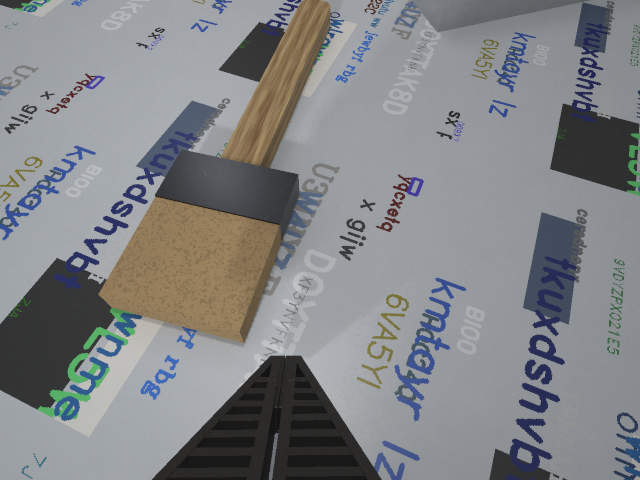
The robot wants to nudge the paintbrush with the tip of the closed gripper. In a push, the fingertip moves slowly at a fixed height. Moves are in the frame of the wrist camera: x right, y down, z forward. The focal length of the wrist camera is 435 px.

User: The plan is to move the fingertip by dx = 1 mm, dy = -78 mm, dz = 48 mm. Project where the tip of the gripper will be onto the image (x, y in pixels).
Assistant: [296, 162]

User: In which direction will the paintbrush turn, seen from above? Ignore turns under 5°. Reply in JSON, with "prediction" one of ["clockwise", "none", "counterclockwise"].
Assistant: {"prediction": "none"}
